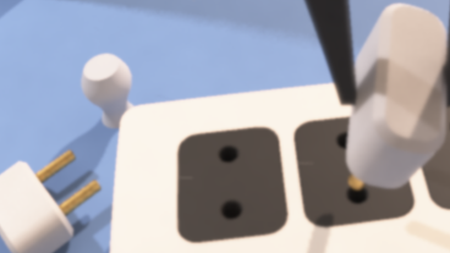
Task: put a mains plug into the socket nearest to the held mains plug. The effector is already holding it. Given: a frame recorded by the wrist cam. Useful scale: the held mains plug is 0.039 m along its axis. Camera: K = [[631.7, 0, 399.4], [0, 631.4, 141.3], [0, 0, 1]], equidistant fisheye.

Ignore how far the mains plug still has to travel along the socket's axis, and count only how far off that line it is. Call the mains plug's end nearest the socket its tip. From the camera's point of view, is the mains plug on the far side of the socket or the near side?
The near side

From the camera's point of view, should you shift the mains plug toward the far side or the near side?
The far side

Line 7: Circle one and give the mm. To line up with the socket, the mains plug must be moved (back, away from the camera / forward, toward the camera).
Back, away from the camera, 4.1 mm

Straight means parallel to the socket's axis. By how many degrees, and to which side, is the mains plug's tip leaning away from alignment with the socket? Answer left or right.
16.3 degrees, left

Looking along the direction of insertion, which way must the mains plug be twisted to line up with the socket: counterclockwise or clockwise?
counterclockwise

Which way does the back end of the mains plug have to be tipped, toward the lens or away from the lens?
Away from the lens

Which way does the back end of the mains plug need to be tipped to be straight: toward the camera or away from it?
The back end needs to be tipped away from the camera.

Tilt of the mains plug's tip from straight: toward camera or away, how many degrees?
Away, 12.5°

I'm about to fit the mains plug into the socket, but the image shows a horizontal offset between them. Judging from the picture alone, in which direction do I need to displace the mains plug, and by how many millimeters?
Left, 1.8 mm.

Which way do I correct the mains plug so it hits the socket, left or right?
left

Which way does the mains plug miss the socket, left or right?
right
